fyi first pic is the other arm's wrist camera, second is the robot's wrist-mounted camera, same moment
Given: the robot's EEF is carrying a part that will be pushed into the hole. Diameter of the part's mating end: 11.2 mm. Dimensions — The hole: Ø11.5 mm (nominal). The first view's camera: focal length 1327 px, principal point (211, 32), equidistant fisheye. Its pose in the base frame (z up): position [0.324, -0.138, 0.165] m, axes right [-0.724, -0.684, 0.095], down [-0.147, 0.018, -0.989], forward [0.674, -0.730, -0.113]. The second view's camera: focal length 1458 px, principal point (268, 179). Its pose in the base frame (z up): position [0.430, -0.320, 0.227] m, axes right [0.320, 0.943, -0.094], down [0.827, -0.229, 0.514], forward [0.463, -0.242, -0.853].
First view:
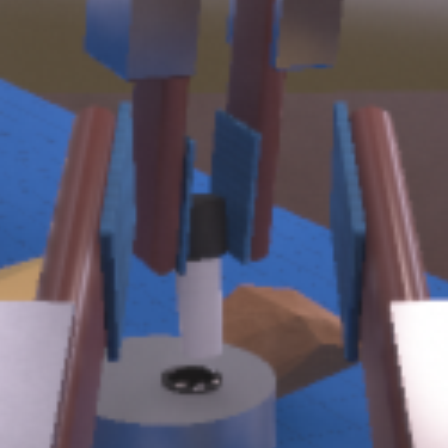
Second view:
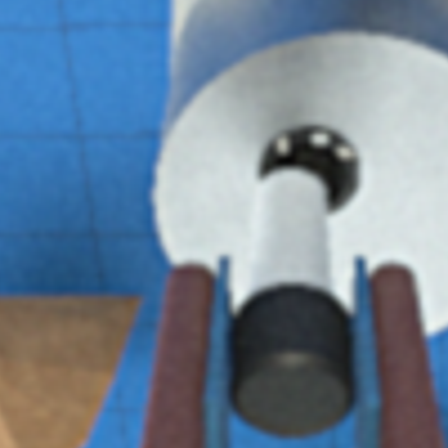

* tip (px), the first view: (202, 352)
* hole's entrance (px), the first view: (191, 376)
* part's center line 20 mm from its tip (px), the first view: (197, 273)
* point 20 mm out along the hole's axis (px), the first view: (192, 301)
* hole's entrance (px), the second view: (309, 175)
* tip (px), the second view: (290, 197)
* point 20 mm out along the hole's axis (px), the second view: (311, 252)
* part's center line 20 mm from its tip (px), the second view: (291, 295)
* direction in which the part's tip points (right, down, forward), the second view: [0.00, -0.64, 0.77]
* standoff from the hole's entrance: 6.1 mm
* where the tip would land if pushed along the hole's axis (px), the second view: (290, 175)
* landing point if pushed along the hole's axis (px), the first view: (202, 375)

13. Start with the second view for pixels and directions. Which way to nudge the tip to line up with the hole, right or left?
right

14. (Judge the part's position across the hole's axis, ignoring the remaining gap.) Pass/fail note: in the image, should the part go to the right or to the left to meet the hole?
To the right

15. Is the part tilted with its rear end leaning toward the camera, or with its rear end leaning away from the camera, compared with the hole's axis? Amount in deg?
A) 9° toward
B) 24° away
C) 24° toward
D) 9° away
D
